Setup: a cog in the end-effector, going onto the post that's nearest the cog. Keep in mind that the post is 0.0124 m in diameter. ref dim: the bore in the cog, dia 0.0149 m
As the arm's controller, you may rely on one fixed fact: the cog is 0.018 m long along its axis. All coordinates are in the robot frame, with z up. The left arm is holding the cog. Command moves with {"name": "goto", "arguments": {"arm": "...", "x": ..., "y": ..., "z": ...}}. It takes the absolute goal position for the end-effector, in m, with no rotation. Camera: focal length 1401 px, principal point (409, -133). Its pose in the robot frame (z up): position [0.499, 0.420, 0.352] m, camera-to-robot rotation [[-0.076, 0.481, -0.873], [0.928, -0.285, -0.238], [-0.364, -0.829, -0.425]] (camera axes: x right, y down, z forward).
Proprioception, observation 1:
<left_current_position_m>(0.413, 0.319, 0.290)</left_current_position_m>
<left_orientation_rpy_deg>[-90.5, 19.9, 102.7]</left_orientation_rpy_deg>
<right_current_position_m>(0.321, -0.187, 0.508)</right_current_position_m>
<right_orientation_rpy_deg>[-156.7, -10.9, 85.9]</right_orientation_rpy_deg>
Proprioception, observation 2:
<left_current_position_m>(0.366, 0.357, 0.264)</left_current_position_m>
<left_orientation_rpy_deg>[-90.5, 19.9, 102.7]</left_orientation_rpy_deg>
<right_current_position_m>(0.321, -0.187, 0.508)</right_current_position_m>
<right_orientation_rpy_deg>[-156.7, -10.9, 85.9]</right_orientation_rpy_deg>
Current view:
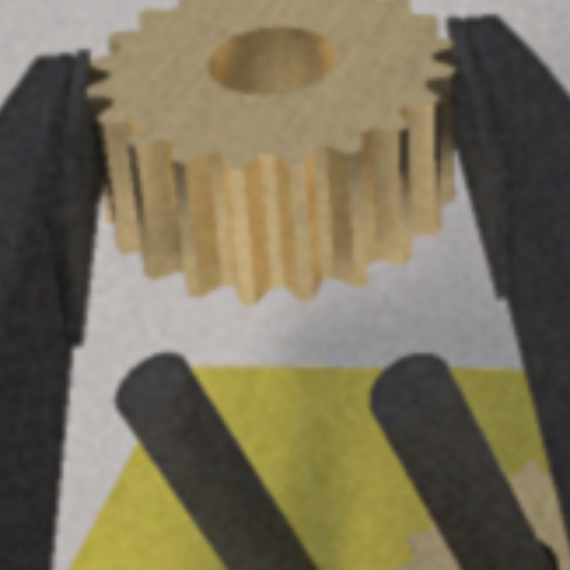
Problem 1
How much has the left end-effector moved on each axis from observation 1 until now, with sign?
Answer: (-0.047, 0.038, -0.026)
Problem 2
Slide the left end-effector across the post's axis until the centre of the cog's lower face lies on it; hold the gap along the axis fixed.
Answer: {"name": "goto", "arguments": {"arm": "left", "x": 0.359, "y": 0.355, "z": 0.264}}
